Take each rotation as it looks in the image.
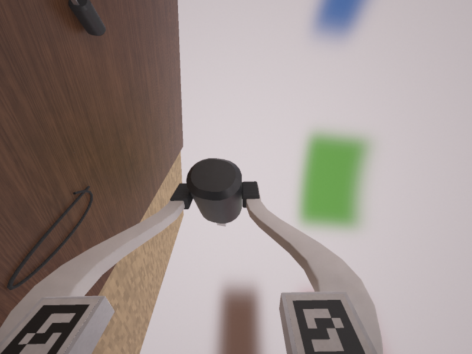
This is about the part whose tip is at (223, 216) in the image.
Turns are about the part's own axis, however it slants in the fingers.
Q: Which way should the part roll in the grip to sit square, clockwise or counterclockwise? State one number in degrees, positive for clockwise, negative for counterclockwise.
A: -11
